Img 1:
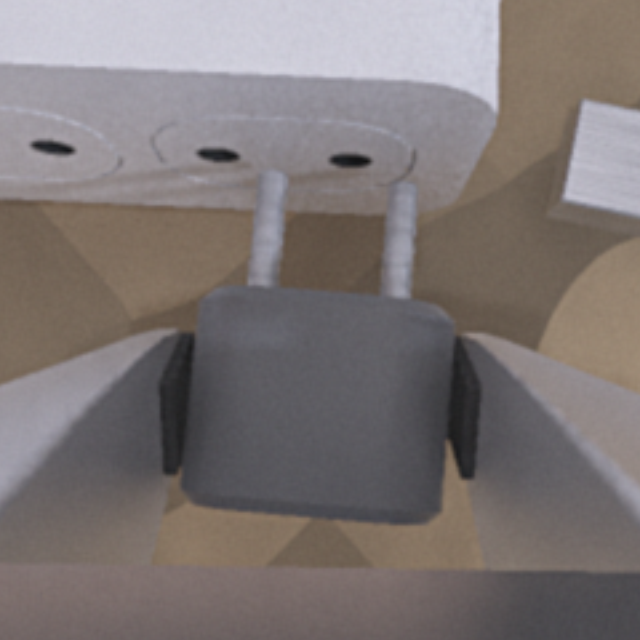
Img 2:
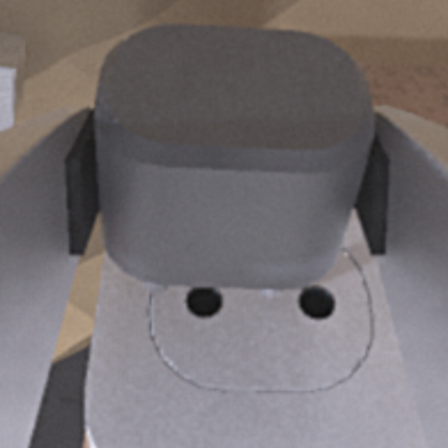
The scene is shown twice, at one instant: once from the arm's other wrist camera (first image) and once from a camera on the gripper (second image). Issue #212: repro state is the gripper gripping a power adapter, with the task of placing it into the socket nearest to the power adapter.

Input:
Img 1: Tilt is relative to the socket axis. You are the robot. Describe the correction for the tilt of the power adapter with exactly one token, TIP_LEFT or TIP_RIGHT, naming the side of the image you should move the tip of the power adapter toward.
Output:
TIP_LEFT
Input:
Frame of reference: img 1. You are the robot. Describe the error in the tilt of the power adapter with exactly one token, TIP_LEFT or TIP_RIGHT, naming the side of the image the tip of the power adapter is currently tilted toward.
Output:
TIP_RIGHT
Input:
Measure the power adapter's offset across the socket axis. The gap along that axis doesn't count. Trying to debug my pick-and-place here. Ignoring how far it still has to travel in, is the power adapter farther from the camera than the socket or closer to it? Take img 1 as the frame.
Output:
Farther
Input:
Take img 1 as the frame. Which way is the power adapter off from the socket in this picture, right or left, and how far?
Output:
Right, 8.0 mm
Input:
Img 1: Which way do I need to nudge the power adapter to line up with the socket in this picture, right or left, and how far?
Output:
Left, 8.0 mm
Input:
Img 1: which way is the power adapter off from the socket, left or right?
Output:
right
